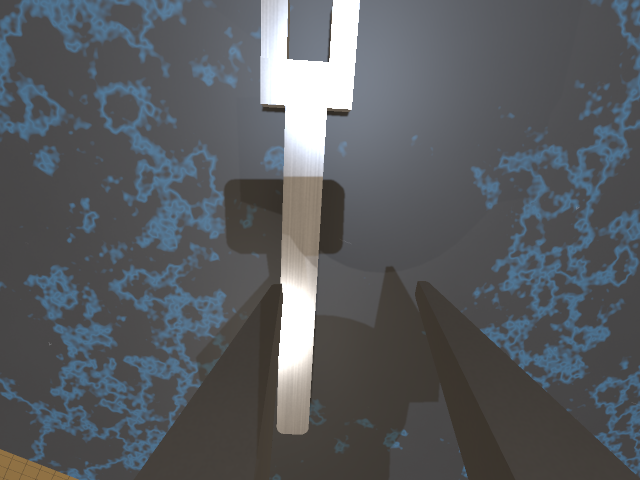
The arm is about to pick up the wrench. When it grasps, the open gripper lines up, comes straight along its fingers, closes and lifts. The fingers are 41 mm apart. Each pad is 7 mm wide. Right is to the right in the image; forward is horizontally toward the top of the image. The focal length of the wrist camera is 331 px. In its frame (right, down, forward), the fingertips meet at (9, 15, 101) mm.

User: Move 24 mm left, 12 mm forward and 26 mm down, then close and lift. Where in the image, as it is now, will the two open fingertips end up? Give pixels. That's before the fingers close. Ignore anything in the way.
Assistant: (223, 232) and (333, 230)

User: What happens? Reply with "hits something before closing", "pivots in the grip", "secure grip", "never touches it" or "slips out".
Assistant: secure grip

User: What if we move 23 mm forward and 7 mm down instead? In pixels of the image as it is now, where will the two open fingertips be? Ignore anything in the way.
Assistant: (282, 212) and (415, 210)

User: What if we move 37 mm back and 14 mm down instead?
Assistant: (288, 367) and (398, 365)

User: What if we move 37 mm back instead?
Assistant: (285, 393) and (407, 390)

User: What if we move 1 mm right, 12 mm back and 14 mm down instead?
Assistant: (289, 306) and (404, 304)

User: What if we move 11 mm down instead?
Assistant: (285, 276) and (406, 274)

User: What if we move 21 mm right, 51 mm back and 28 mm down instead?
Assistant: (342, 375) and (437, 373)
